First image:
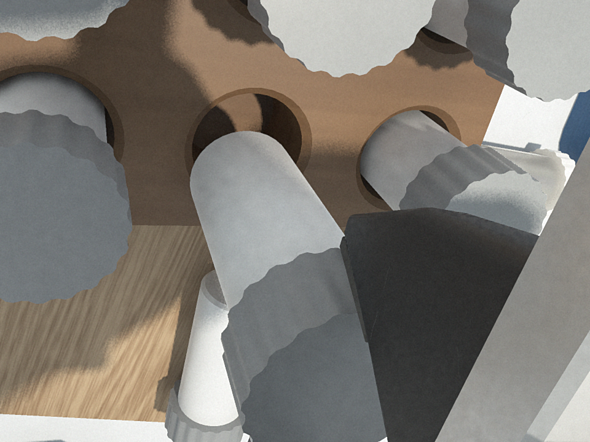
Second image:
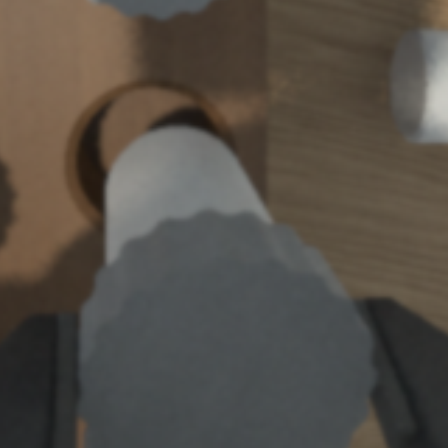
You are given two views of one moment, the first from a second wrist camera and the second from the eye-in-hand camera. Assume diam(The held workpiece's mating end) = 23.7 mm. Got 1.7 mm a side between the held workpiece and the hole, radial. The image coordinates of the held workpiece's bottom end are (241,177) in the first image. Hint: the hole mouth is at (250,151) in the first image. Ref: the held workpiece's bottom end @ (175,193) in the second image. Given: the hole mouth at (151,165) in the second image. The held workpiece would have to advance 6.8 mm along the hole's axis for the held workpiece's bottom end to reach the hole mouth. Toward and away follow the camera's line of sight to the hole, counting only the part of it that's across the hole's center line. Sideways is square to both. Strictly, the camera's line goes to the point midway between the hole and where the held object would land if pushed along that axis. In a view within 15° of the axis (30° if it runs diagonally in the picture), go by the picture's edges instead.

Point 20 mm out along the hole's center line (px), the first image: (273,191)
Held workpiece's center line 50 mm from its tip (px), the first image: (314,325)
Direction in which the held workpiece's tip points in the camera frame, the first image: [-0.30, -0.52, 0.80]
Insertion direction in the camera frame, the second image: [-0.07, -0.28, 0.96]
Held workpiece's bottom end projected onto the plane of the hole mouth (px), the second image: (172,181)
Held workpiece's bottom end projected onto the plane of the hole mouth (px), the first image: (235,164)
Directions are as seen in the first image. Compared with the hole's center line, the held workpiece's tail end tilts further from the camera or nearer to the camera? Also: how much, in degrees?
0.0 degrees
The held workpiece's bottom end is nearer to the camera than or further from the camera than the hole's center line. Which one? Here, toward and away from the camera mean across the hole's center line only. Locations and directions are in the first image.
Further
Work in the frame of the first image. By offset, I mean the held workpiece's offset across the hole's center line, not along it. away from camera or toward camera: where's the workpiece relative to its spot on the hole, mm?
away from camera, 1.3 mm
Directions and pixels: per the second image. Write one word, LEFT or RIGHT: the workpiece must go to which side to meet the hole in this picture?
LEFT
